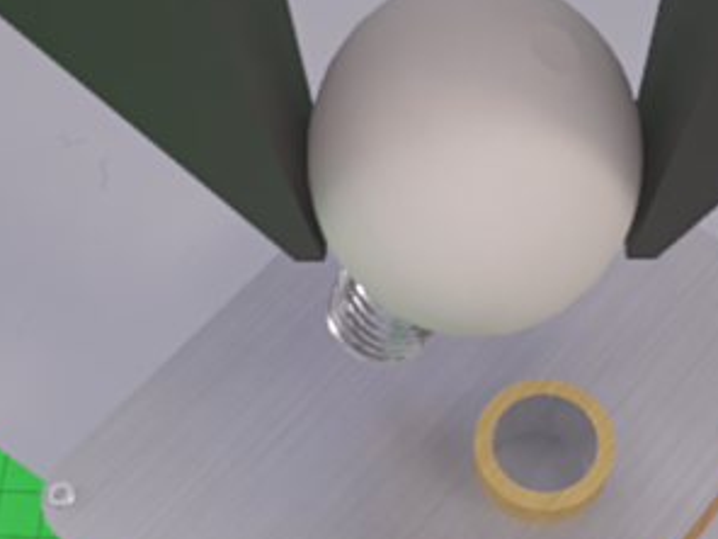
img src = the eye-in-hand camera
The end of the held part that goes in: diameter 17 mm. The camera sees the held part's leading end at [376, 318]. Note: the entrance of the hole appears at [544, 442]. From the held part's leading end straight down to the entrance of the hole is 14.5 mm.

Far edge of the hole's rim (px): [541, 393]
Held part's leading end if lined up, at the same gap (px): [552, 406]
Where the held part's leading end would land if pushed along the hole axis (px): [386, 361]
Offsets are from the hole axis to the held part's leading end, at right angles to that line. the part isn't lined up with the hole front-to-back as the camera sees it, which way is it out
back, away from the camera
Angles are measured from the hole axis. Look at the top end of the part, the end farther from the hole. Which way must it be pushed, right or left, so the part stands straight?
Left
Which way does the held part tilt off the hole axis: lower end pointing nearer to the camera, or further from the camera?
Further
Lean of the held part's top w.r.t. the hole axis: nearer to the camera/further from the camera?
Nearer
